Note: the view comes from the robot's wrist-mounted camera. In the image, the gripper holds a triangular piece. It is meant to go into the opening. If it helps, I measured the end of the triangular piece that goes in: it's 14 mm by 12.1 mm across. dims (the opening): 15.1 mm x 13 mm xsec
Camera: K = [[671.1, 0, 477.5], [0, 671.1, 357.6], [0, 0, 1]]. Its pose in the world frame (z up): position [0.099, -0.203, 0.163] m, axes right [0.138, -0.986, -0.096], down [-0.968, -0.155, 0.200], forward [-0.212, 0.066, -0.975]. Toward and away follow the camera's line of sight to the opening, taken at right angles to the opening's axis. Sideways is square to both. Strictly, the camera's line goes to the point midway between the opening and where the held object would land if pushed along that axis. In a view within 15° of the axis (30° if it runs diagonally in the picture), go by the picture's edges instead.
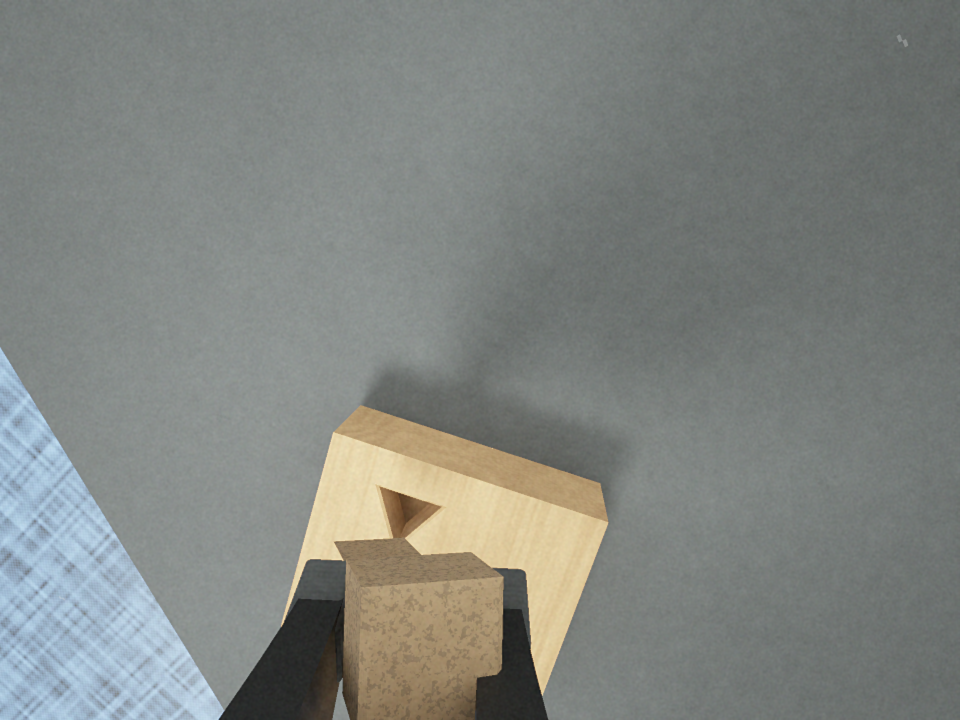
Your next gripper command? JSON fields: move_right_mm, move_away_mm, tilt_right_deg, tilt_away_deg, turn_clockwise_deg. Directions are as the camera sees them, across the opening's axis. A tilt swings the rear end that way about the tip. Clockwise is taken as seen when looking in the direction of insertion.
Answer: {"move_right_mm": 2.7, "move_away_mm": -1.6, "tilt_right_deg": -16, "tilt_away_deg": 23, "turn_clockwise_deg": 14}
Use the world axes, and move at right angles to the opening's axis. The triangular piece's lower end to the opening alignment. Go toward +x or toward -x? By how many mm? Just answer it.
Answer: +x, 0.7 mm
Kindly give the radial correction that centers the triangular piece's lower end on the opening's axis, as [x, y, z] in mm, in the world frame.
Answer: [0.7, -3.0, 0.0]
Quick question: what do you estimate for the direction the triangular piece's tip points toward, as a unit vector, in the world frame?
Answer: [-0.28, 0.37, -0.89]
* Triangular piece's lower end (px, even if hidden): (368, 559)
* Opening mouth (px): (405, 514)
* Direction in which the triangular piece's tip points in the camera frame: [-0.32, 0.03, 0.95]
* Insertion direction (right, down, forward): [0.10, -0.20, 0.98]
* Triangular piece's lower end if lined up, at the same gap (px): (383, 559)
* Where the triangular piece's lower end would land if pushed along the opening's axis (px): (391, 514)
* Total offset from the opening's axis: 3.1 mm
